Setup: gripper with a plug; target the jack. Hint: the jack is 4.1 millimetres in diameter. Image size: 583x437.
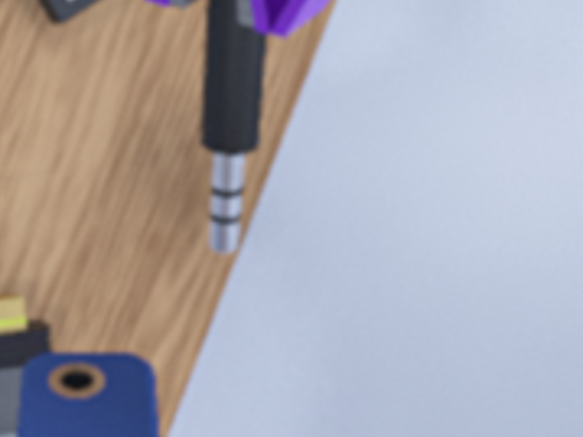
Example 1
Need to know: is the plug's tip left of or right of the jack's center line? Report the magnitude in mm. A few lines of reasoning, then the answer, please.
Tip at (222, 248), jack at (76, 380)
Gap along the axis ≈ 13.1 mm
Pushed straight in, it lands at (217, 339)
Its miss has a component of 139.1 px right
Scale that way ≈ 8.29 px/mm
Offset = 139.1 / 8.29 = 16.8 mm
=> 16.8 mm right
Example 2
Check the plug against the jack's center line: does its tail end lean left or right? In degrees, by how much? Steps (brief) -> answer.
Tip at (222, 248)
20 mm back along its center line: (232, 94)
If it were straight, that would be at (232, 93)
The difference has a component of 0.2 px right
At about 9.03 px/mm, that's 0.2 / 9.03 = 0.0 mm
Its tail end leans asin(0.0 / 20) = 0° that way
=> 0°
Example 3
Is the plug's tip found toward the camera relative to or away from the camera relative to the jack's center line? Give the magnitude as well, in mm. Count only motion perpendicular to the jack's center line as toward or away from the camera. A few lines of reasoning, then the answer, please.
Tip at (222, 248), jack at (76, 380)
Gap along the axis ≈ 13.1 mm
Pushed straight in, it lands at (217, 339)
Its miss has a component of 46.5 px away from the camera
Scale that way ≈ 4.95 px/mm
Offset = 46.5 / 4.95 = 9.4 mm
=> 9.4 mm away
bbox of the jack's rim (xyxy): [59, 369, 94, 391]
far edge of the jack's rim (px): (78, 369)
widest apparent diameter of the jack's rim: 35 px
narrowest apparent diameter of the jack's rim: 21 px
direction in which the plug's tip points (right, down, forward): [0.00, 0.88, 0.47]
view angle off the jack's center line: 53°
